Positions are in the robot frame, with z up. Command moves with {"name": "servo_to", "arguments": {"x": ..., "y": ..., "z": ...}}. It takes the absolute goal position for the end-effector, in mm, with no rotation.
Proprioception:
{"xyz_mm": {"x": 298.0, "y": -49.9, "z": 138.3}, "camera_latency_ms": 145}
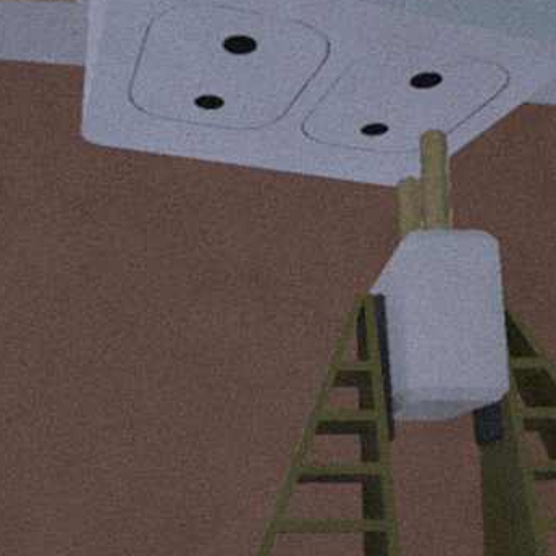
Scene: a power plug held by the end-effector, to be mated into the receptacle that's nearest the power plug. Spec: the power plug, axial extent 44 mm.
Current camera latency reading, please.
145 ms
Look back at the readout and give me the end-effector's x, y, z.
{"x": 298.0, "y": -49.9, "z": 138.3}
